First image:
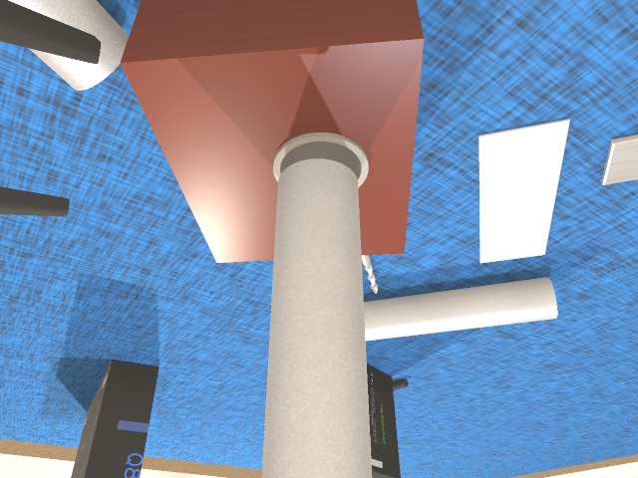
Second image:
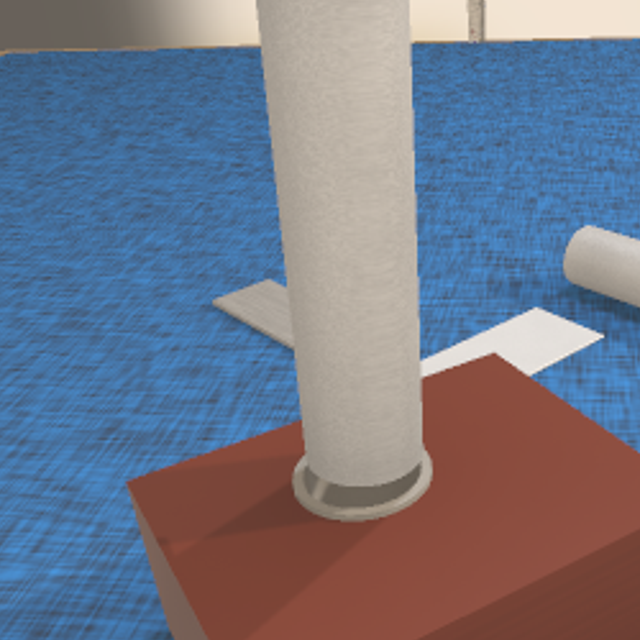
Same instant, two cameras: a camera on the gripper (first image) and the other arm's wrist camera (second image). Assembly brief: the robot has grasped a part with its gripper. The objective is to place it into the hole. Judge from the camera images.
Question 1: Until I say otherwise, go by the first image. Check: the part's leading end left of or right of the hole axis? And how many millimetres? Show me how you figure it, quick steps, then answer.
Tip at [318, 184], hole at [320, 170]
Gap along the axis ≈ 4.7 mm
Pushed straight in, it lands at [317, 172]
Its miss has a component of 2.9 px left
Scale that way ≈ 3.55 px/mm
Offset = 2.9 / 3.55 = 0.8 mm
Final answer: 0.8 mm left
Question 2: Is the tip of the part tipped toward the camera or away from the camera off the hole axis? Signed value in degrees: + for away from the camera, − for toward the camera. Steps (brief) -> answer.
If it were straight, the part would be seen about 50° from end-on
It's seen about 52° from end-on
Its rear end leans 52 - 50 = 2° away from the camera, so its tip points toward the camera
Final answer: -2
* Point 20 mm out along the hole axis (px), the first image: [321, 228]
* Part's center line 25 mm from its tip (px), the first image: [317, 263]
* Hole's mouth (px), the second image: [362, 470]
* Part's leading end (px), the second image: [364, 451]
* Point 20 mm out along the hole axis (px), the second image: [351, 381]
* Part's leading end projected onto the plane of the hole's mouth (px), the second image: [367, 471]
